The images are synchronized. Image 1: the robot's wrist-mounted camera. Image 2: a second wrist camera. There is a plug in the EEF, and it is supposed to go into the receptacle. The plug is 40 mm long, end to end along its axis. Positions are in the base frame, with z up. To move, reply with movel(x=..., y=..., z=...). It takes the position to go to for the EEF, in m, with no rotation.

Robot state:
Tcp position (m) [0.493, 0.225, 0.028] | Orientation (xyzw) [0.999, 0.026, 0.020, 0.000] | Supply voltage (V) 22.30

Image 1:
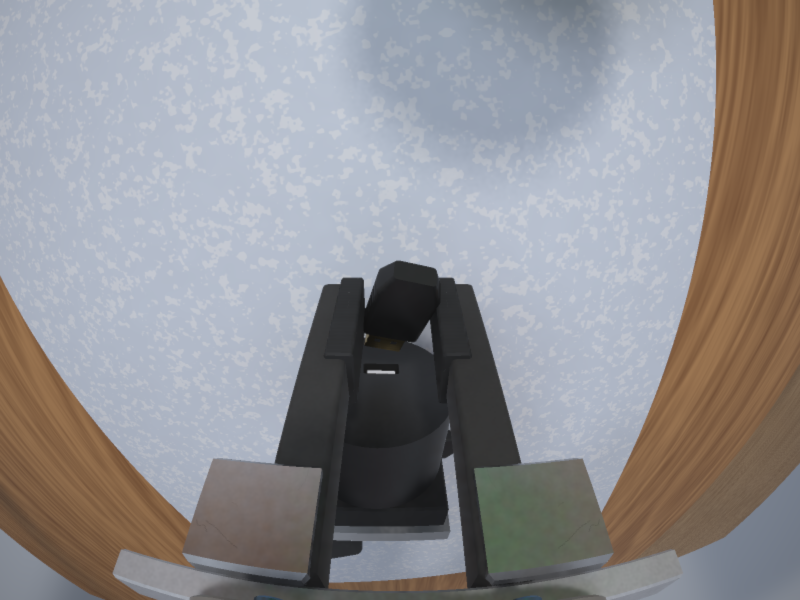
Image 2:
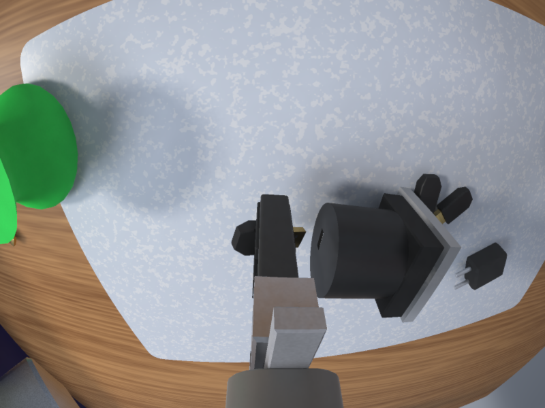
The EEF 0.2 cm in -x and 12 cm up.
movel(x=0.491, y=0.225, z=0.148)
